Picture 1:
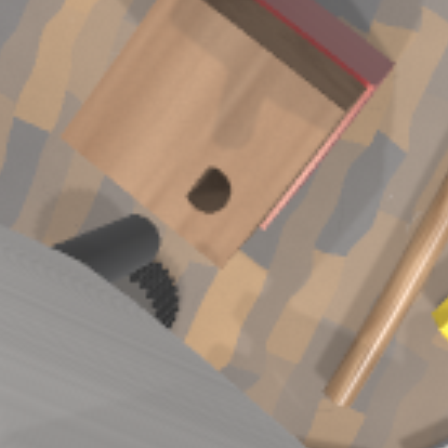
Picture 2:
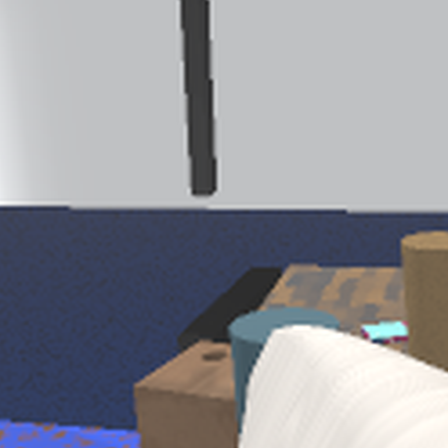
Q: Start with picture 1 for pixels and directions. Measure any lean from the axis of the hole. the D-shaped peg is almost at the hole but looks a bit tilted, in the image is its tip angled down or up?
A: its tip is angled down.
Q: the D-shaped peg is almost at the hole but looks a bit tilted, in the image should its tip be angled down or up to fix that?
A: its tip should be angled up.
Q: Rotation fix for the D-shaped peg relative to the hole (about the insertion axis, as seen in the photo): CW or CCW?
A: CW
